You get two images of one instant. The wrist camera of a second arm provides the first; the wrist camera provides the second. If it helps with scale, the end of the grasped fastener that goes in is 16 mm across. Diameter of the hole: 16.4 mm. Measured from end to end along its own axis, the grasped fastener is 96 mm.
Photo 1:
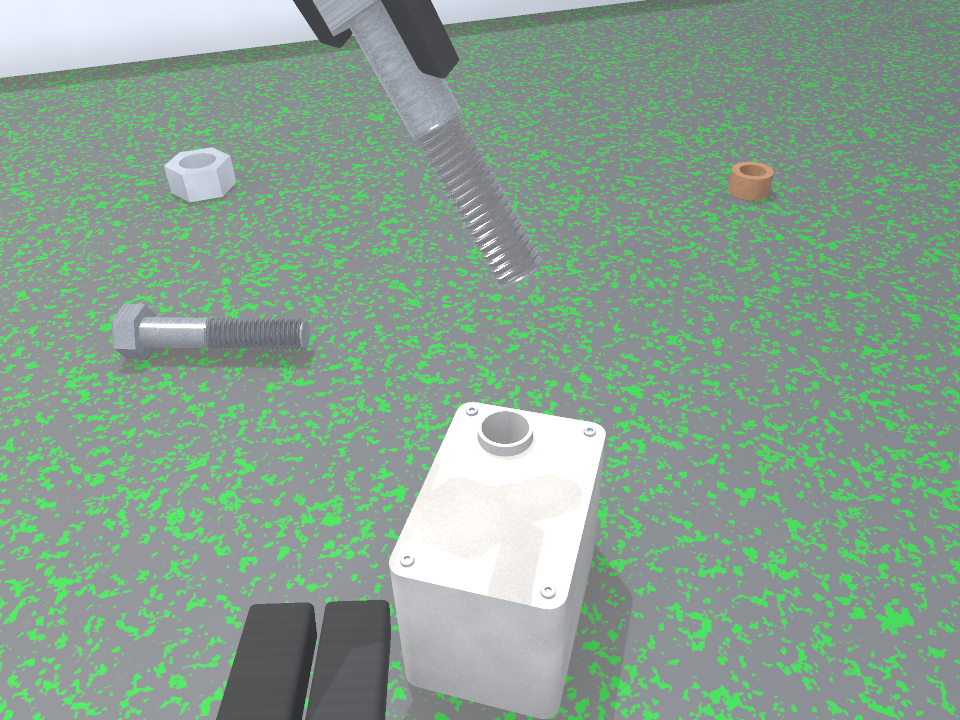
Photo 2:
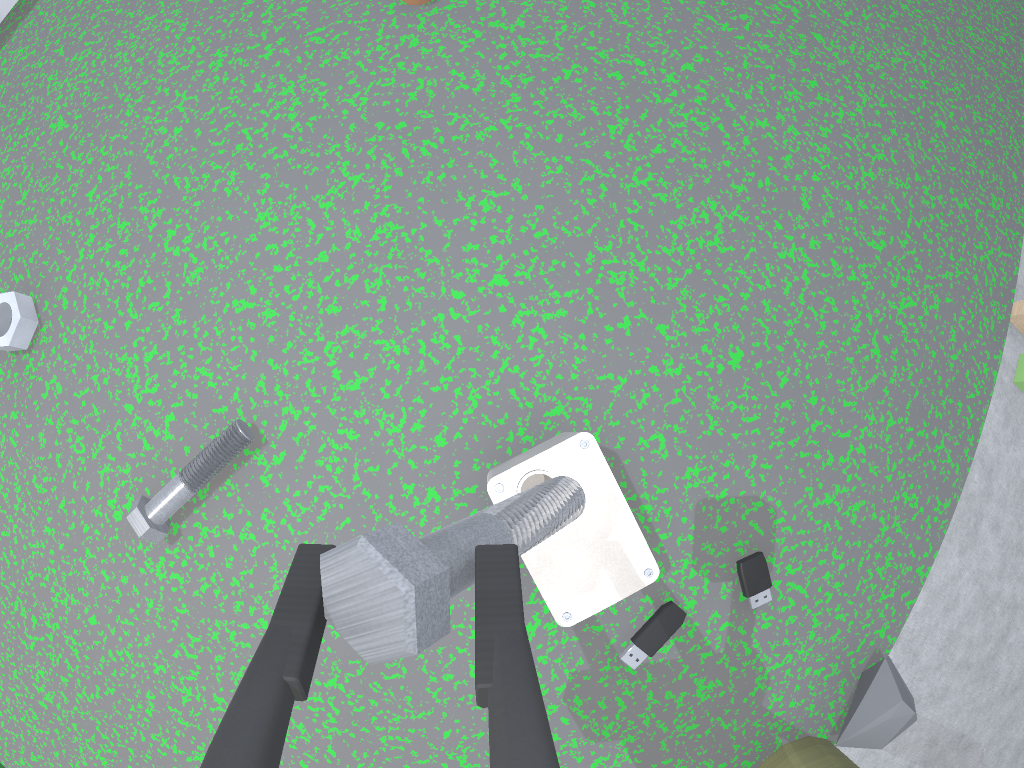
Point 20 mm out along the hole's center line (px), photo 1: [504, 382]
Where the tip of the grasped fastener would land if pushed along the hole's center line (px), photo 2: [545, 482]

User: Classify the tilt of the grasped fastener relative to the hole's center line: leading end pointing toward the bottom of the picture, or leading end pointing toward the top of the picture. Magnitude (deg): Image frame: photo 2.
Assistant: Up, 7°
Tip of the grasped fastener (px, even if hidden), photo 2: [564, 498]
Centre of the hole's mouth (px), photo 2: [539, 492]
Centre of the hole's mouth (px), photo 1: [505, 427]

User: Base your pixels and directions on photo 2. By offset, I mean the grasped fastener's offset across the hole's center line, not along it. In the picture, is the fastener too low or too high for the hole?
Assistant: It's too high in the picture.

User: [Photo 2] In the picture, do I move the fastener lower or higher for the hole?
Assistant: Move it lower in the picture.
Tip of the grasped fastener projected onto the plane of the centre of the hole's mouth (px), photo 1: [519, 424]
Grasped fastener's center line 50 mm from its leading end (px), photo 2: [484, 542]

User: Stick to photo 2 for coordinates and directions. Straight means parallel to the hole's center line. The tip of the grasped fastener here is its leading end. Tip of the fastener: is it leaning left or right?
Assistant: Right.

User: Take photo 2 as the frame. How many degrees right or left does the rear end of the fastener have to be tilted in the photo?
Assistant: 31° right.
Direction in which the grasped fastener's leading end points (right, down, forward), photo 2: [0.49, -0.05, 0.87]
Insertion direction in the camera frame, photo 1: [0.03, 0.78, 0.62]
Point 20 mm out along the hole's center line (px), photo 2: [543, 497]
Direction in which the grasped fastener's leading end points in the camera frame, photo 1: [0.49, 0.81, 0.31]
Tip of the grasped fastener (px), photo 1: [520, 274]
